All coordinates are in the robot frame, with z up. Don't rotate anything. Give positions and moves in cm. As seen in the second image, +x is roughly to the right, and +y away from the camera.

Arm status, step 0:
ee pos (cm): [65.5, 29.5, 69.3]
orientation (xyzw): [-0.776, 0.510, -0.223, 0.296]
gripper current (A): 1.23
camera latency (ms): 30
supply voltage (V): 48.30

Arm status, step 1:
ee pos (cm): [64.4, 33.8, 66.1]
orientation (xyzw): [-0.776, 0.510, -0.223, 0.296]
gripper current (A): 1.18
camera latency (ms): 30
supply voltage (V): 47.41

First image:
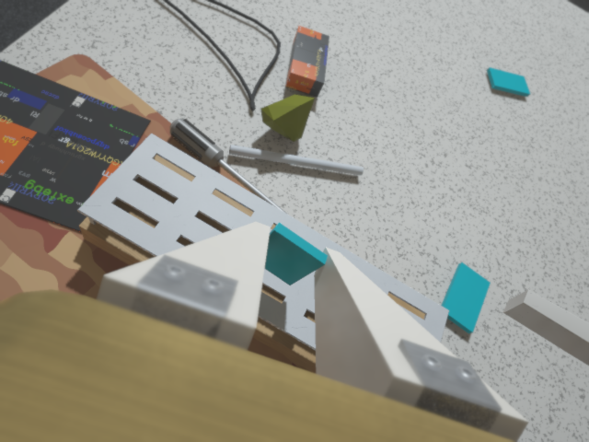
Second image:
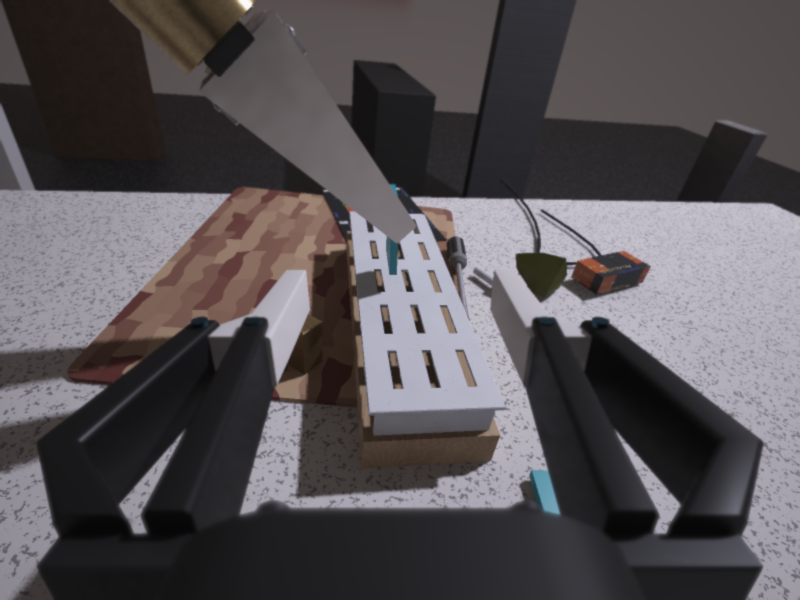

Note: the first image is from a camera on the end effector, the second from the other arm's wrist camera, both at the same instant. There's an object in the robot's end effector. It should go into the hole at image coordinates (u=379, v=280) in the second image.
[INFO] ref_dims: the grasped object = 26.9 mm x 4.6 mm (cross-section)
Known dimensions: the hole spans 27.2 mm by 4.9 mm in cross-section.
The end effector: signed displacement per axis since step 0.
[-1.1, 4.3, -3.2]
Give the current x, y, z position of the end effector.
[64.4, 33.8, 66.1]
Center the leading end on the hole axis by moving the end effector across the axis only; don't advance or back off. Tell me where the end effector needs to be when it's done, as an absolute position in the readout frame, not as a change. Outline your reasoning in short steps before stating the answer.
Now at [64.4, 33.8, 66.1]
Move by [-0.6, -0.3, 0.0]
x: 64.4 - 0.6 = 63.8
y: 33.8 - 0.3 = 33.5
z: 66.1 + 0.0 = 66.1
So: [63.8, 33.5, 66.1]
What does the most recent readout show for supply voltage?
47.41 V
